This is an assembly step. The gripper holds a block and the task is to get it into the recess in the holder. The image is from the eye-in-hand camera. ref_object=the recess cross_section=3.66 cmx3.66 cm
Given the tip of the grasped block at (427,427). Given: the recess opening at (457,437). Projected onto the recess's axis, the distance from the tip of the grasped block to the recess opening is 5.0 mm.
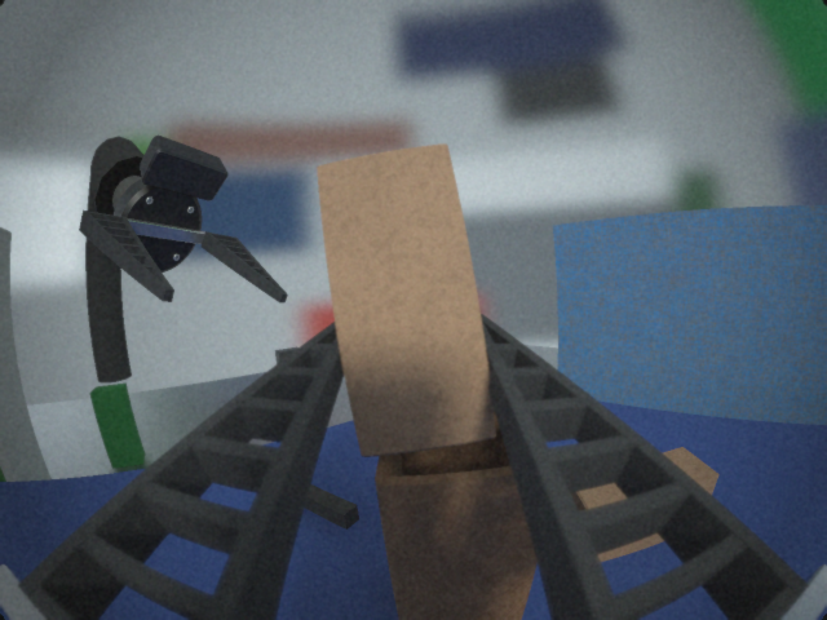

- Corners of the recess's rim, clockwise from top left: (397,417), (502,408), (540,461), (390,476)
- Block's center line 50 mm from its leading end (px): (398,247)
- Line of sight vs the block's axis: 69.0°
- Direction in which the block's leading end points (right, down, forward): [0.16, 0.99, 0.00]
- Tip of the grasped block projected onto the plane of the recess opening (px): (428,442)
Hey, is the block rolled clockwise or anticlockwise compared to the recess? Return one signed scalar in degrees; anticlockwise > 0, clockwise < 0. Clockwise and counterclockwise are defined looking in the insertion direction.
-0.7
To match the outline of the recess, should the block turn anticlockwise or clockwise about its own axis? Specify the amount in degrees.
Anticlockwise, 0.7°
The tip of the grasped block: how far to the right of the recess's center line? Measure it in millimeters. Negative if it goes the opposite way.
-8.5
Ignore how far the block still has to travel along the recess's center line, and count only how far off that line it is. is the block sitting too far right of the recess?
no
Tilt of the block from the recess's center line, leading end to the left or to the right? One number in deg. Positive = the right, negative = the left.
5.9
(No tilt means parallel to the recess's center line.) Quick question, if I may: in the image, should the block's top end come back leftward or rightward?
It should come back 5.9° rightward.
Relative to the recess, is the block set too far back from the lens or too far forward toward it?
Too far forward toward the lens, 2.3 mm.
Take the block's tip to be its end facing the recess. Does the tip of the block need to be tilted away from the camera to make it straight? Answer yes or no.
yes
